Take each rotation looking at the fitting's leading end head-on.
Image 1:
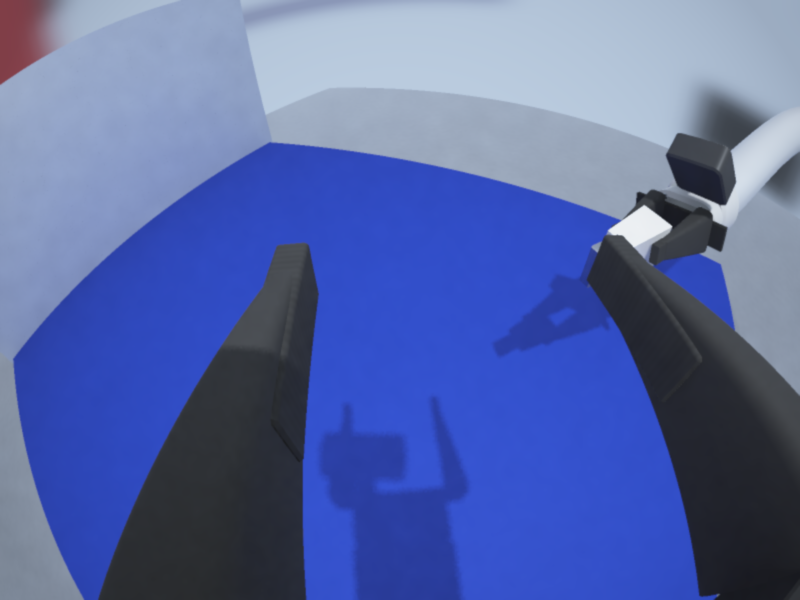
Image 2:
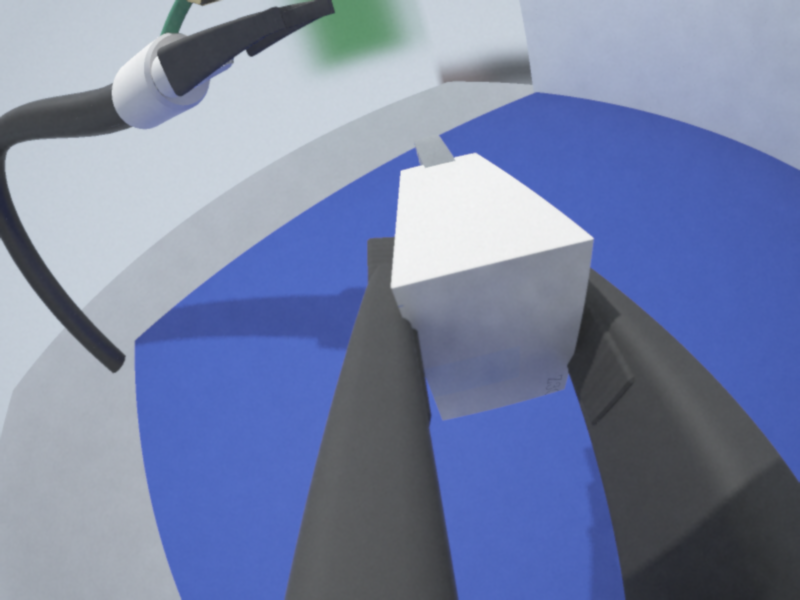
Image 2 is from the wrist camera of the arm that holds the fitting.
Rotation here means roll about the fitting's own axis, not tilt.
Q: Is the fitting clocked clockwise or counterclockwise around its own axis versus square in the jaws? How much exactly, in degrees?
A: clockwise, 15.1 deg

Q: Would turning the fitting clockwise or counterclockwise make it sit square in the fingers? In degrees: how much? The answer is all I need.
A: counterclockwise, 15.1 deg
